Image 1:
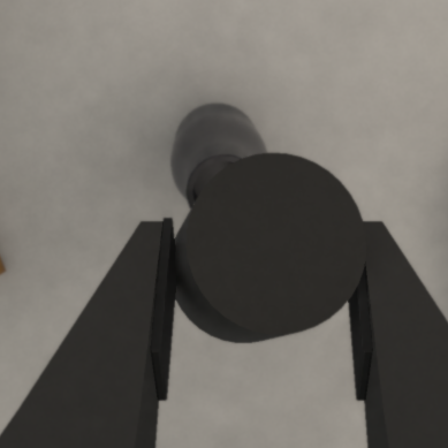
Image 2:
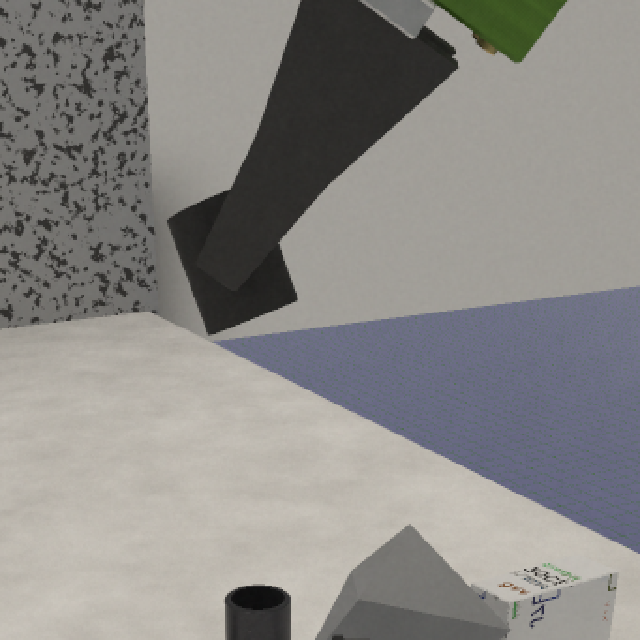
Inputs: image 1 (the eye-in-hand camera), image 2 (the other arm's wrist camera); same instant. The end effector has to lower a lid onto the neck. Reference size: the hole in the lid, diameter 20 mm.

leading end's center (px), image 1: (243, 268)
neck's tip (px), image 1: (224, 192)
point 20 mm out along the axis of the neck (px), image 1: (227, 207)
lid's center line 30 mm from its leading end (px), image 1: (277, 241)
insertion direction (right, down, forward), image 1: [-0.07, -0.15, 0.99]
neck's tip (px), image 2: (257, 597)
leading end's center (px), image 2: (253, 318)
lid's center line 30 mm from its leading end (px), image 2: (211, 202)
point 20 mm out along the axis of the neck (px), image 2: (257, 532)
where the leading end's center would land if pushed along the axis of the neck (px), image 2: (256, 596)
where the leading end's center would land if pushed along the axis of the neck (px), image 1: (228, 190)
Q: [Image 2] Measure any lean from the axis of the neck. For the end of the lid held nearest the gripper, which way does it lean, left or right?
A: left
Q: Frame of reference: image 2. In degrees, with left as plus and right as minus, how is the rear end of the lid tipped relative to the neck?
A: +19°
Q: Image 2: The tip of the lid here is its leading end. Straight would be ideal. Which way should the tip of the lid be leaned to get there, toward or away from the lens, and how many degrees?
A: Away from the lens, 10°
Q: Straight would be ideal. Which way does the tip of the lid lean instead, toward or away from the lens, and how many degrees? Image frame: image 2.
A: Toward the lens, 10°
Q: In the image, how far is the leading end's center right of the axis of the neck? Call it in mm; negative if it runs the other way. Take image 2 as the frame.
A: 0
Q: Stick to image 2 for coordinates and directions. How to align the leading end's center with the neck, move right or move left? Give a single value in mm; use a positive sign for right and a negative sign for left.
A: 0
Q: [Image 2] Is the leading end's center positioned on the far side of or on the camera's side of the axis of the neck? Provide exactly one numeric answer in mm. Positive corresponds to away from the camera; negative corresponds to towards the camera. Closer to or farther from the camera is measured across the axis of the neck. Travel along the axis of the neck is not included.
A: 1
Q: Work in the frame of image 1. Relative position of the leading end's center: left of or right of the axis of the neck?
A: right
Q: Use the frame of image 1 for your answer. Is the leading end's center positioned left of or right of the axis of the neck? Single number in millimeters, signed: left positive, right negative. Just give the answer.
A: -1
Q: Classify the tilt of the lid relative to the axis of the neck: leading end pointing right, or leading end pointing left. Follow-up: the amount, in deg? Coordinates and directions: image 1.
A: left, 6°
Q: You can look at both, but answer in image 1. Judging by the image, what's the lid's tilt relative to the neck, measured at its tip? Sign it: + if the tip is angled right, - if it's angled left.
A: -6°
